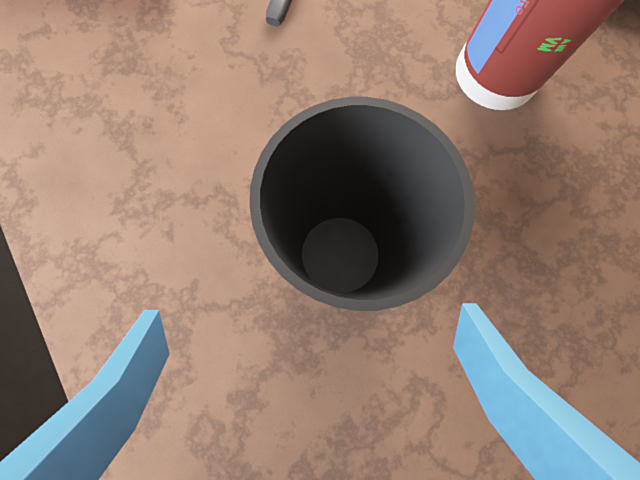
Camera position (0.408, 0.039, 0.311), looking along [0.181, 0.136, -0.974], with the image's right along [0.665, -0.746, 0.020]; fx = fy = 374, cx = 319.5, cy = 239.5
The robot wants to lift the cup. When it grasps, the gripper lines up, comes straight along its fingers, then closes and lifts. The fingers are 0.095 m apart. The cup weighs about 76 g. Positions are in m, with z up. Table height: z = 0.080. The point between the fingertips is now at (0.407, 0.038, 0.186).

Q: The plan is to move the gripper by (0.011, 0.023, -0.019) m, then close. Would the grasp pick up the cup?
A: No
